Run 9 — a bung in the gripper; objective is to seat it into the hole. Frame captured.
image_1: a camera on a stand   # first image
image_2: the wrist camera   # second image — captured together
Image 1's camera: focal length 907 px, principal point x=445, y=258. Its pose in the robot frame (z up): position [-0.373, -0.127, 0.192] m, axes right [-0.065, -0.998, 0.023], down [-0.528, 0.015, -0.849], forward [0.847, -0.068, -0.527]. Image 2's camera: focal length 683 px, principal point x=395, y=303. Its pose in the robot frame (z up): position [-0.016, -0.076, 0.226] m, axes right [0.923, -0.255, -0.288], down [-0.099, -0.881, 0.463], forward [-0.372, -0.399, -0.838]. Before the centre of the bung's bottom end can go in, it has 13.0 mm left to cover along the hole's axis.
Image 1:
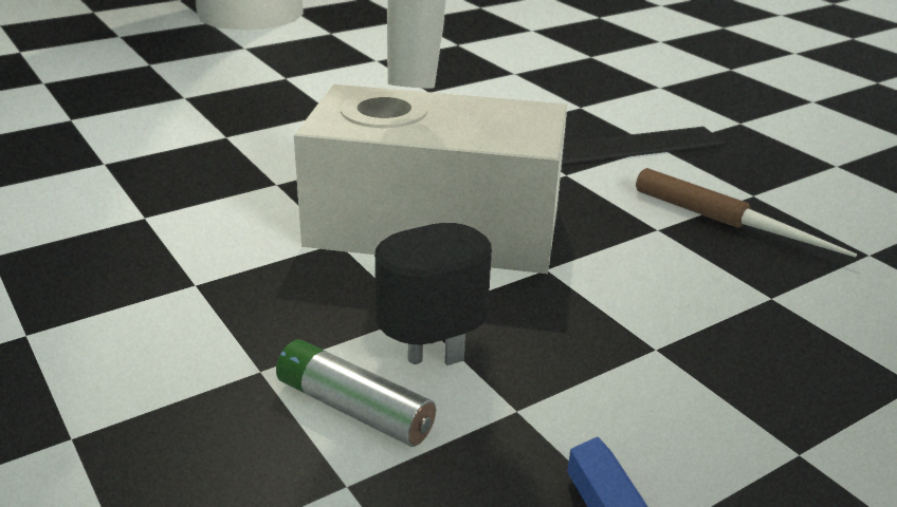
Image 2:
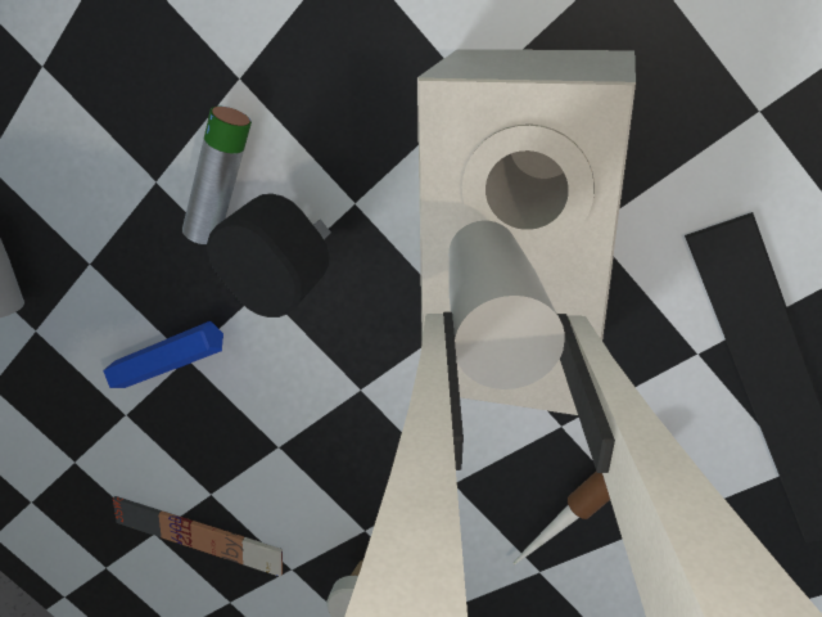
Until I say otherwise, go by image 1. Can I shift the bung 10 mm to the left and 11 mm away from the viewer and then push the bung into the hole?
No. Swing the bung's back end 4.0° to the left and 16.8° toward the viewer, pivoting on its tip. Then make that move, and push it straight in.
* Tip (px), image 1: x=411, y=85
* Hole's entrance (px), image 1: x=384, y=107
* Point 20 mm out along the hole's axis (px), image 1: x=383, y=57
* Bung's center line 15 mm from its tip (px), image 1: x=413, y=43
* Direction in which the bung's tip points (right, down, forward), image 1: [-0.08, 0.96, 0.26]
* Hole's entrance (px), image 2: x=526, y=191
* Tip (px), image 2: x=482, y=252
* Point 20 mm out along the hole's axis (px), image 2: x=515, y=219
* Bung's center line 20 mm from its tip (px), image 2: x=493, y=289
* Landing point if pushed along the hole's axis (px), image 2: x=491, y=232
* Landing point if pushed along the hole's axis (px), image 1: x=410, y=118
